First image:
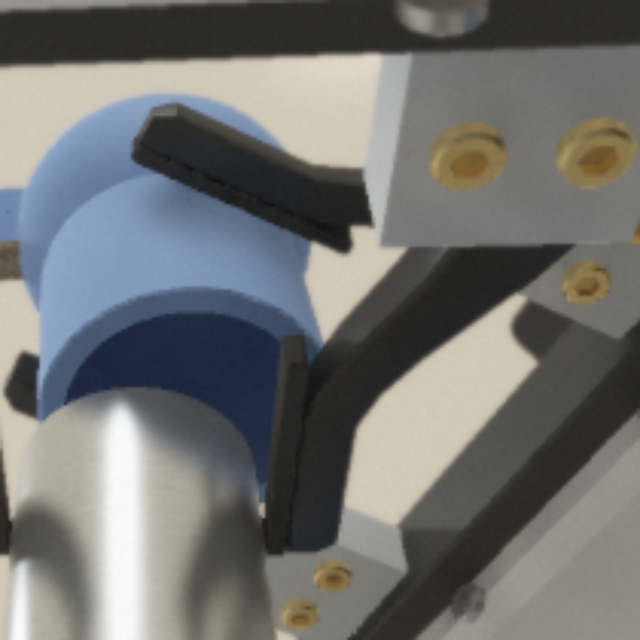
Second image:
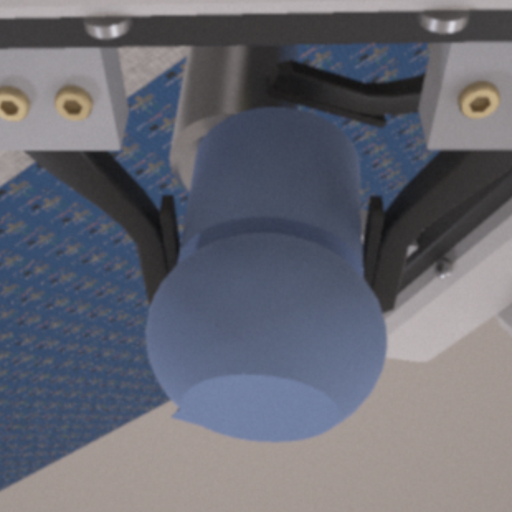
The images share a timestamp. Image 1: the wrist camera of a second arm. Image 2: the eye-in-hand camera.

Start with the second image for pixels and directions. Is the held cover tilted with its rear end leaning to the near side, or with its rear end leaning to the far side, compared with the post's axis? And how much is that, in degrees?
far side, 2 degrees
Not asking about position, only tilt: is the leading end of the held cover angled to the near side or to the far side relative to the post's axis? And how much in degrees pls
near side, 2 degrees
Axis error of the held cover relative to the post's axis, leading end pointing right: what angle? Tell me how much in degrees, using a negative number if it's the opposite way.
1
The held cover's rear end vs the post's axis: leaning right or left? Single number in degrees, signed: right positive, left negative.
-1
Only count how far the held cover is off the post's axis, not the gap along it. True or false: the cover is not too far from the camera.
True
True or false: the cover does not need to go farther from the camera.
False
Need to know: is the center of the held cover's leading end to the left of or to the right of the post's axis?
right
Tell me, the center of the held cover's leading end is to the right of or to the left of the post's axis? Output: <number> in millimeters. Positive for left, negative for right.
-7.9
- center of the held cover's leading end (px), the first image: (186, 415)
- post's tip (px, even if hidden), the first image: (135, 469)
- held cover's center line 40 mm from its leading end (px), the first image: (160, 221)
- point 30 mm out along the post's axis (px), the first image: (133, 310)
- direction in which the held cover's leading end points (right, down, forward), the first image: [-0.02, 0.59, -0.80]
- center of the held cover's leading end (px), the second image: (276, 168)
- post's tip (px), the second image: (232, 171)
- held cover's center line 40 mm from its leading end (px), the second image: (262, 365)
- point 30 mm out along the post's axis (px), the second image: (220, 305)
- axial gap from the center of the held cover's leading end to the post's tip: 0.7 mm
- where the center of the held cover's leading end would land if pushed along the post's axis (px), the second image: (276, 166)
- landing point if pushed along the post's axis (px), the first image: (186, 420)
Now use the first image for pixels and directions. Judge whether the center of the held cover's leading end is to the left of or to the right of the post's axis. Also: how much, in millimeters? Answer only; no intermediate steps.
right, 5.3 mm
